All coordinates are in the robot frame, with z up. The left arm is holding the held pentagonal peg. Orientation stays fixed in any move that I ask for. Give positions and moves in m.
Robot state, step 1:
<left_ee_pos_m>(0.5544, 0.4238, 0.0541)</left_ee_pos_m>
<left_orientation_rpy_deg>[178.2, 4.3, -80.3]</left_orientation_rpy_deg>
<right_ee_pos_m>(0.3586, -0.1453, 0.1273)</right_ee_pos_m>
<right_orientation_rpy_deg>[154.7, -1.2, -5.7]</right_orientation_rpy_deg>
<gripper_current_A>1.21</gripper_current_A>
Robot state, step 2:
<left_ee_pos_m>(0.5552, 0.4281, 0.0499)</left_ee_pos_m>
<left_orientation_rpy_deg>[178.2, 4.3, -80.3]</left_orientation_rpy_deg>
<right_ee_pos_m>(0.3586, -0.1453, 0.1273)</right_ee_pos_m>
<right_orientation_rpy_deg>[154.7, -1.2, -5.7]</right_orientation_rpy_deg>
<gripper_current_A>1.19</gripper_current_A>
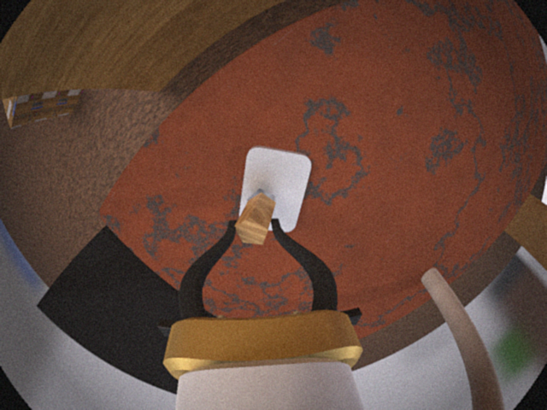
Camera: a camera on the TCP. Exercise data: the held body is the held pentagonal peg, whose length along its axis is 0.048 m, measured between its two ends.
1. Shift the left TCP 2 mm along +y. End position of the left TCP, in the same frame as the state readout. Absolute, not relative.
(0.5552, 0.4301, 0.0499)

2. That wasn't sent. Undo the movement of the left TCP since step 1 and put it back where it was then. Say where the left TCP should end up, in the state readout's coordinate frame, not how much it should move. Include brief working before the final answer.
Now at (0.5552, 0.4281, 0.0499)
Move by (-0.0008, -0.0043, 0.0042)
x: 0.5552 - 0.0008 = 0.5544
y: 0.4281 - 0.0043 = 0.4238
z: 0.0499 + 0.0042 = 0.0541
Answer: (0.5544, 0.4238, 0.0541)
